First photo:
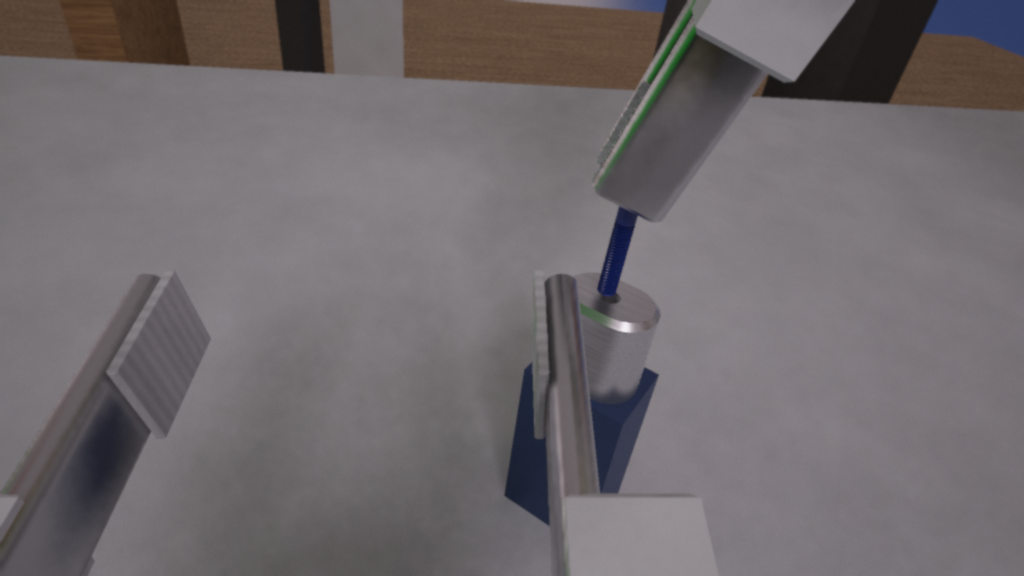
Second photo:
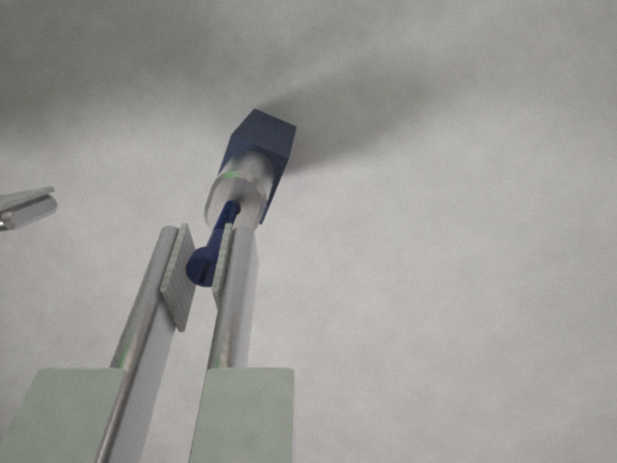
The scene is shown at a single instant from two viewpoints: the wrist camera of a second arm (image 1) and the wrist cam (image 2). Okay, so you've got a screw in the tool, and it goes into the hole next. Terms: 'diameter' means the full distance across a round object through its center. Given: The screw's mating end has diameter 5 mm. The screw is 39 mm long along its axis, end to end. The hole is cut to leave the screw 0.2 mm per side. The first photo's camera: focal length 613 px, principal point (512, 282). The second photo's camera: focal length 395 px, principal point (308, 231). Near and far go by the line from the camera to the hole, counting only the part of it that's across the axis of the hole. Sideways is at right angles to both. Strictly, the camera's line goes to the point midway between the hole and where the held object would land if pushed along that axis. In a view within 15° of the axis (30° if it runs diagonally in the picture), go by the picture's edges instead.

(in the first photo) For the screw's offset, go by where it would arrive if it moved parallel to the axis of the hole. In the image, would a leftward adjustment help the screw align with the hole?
No
